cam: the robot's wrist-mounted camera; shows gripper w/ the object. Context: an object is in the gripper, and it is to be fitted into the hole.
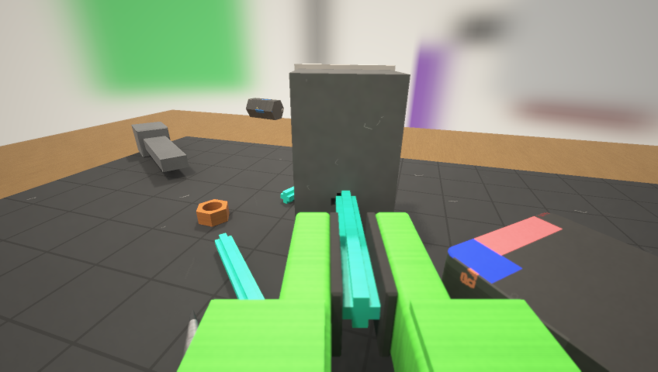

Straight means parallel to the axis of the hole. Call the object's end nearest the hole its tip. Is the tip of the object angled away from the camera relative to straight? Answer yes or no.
yes

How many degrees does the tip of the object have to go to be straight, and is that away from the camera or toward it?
4.5°, toward the camera

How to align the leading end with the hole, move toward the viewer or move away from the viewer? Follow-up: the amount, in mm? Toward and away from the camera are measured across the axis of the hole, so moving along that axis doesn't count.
away, 1.1 mm

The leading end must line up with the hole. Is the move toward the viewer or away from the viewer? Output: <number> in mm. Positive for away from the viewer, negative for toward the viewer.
1.1
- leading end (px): [345, 199]
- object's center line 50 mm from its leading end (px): [356, 278]
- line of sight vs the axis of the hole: 27.9°
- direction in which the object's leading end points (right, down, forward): [0.00, -0.34, 0.94]
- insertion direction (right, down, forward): [0.00, -0.42, 0.91]
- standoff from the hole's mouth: 0.5 mm
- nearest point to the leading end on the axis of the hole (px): [340, 202]
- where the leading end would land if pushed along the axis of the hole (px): [345, 199]
